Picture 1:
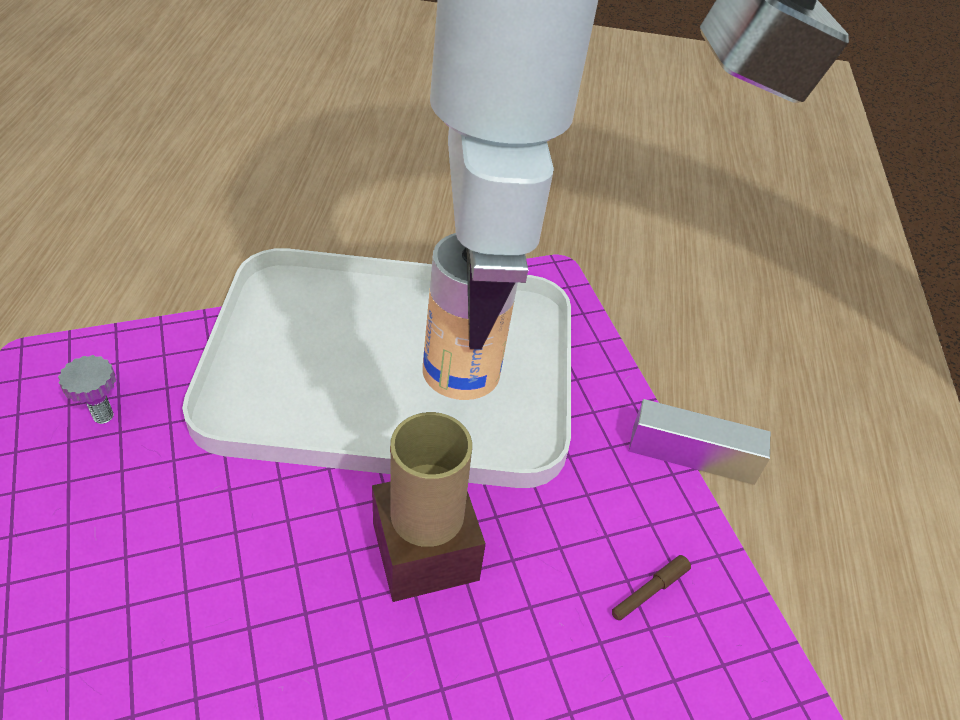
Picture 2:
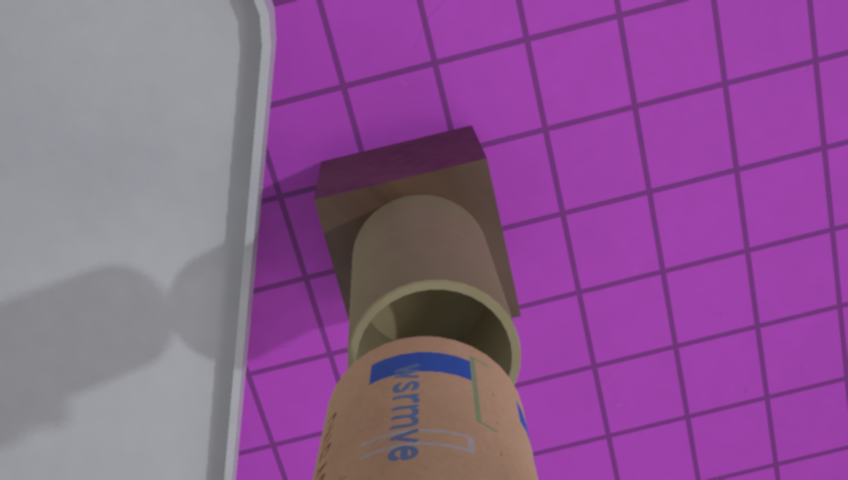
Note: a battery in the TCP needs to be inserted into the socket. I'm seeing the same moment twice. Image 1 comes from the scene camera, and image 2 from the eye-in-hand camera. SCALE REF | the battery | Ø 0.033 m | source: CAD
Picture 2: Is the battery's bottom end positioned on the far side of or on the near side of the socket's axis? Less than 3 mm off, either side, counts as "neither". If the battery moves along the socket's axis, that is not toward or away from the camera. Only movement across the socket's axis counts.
near side

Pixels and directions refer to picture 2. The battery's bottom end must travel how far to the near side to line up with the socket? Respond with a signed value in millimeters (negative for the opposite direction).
-12

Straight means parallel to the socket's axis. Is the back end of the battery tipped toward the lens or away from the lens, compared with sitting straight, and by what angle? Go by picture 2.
Toward the lens, 3°

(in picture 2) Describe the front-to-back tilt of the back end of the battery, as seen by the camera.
Leaning toward the camera

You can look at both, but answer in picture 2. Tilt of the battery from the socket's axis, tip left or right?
right

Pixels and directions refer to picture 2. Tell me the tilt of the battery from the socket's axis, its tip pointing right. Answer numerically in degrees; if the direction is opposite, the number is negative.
3
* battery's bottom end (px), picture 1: [461, 371]
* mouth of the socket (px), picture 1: [431, 443]
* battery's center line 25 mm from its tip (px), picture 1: [467, 328]
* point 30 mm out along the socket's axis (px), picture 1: [433, 402]
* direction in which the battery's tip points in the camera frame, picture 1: [-0.11, 0.71, 0.70]
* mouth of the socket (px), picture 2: [434, 361]
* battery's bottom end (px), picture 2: [425, 427]
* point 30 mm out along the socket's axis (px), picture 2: [445, 436]
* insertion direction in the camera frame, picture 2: [-0.05, -0.34, 0.94]
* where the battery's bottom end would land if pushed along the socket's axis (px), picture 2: [413, 314]
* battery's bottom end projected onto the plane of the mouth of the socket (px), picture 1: [455, 435]

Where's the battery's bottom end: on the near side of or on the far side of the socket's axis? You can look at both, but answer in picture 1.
far side

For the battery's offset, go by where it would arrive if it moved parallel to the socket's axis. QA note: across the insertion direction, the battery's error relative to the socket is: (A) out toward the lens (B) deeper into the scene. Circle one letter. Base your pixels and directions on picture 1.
B
